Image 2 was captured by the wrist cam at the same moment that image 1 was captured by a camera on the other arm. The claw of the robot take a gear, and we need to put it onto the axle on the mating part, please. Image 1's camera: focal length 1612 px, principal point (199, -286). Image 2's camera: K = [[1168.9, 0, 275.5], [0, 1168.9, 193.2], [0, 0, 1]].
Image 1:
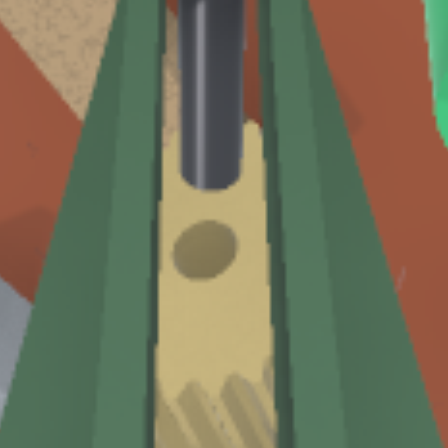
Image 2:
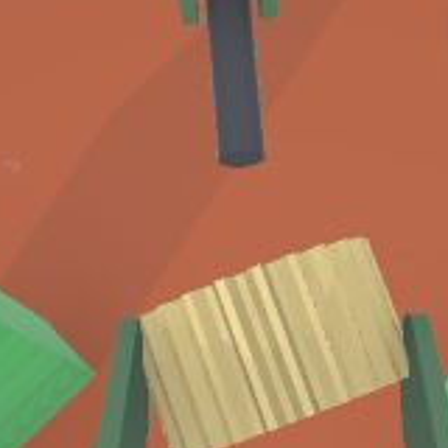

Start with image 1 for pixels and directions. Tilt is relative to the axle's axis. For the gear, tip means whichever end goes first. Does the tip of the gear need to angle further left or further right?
Further right
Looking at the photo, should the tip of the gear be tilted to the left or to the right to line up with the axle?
To the right.
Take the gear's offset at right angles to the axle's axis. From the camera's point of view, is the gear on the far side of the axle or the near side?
The far side
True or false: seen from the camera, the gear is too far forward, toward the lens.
False
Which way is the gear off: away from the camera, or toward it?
away
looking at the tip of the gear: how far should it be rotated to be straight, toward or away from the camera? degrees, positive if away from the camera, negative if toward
+9°
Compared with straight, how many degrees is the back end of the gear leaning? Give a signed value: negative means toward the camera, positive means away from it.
+9°
